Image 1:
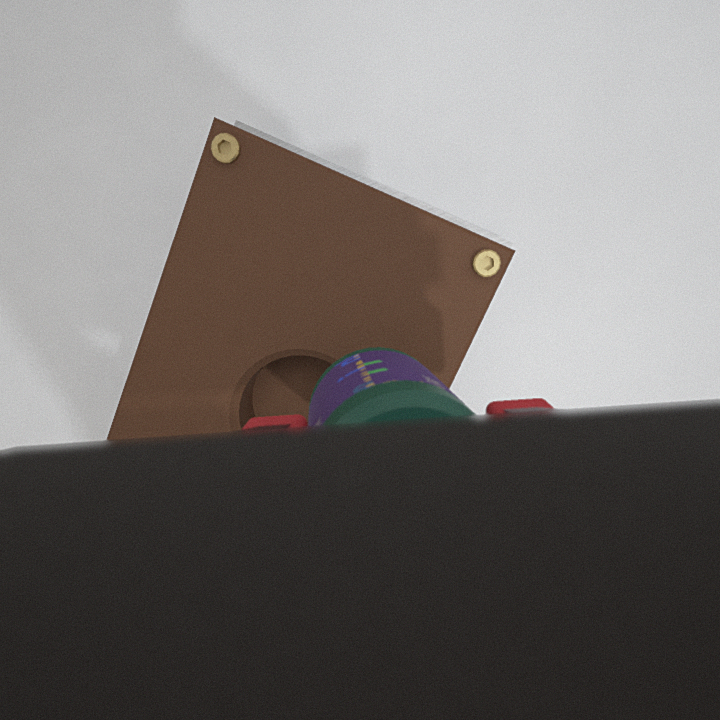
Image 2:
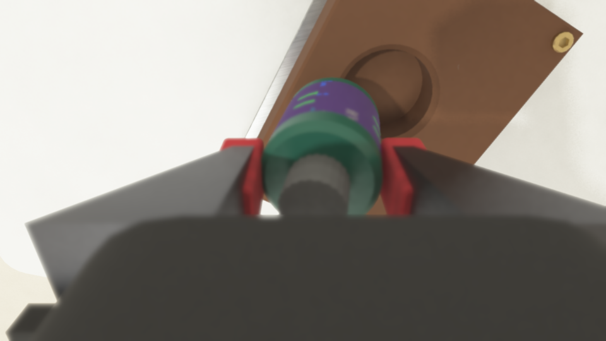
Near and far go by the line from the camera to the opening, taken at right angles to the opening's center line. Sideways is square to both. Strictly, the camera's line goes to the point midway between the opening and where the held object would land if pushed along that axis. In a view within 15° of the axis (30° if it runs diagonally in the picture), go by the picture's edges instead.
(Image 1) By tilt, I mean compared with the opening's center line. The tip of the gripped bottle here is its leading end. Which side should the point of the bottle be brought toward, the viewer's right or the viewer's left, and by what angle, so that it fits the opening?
The viewer's right, 8°
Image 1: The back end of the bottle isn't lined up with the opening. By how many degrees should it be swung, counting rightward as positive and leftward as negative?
-8°
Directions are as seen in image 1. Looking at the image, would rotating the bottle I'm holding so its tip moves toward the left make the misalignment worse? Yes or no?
Yes
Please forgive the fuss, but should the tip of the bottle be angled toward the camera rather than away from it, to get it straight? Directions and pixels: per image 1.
Yes
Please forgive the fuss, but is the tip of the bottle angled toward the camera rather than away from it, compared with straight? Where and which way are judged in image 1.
No
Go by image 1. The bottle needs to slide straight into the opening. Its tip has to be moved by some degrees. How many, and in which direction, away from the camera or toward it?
3 degrees, toward the camera.
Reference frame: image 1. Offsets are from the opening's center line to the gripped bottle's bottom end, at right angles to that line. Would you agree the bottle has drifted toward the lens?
Yes
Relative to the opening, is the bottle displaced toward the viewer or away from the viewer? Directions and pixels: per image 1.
Toward the viewer
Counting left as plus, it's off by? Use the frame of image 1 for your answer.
-16.7 mm
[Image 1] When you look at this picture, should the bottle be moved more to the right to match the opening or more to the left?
left
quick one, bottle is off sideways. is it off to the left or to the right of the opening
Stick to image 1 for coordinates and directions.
to the right
